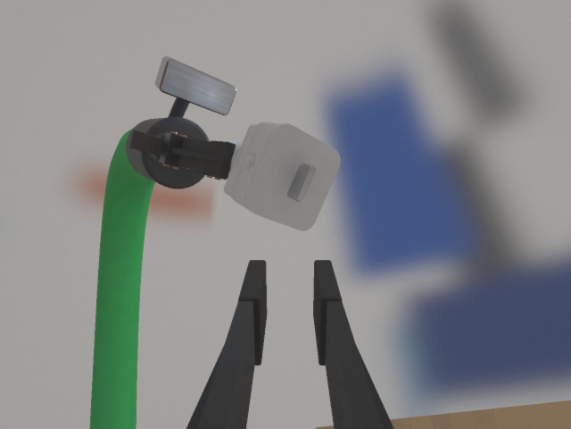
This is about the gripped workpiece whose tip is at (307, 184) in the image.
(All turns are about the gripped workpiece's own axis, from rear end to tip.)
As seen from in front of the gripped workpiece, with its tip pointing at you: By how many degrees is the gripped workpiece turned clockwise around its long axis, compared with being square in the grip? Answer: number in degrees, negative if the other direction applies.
7

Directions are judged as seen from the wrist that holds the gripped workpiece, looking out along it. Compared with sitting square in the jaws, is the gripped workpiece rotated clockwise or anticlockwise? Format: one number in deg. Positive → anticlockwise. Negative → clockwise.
7

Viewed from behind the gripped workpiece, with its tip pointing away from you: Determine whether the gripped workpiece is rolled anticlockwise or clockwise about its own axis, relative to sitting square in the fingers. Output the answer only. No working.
anticlockwise

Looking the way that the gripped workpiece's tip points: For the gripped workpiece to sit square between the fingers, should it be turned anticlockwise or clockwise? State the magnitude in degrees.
7° clockwise
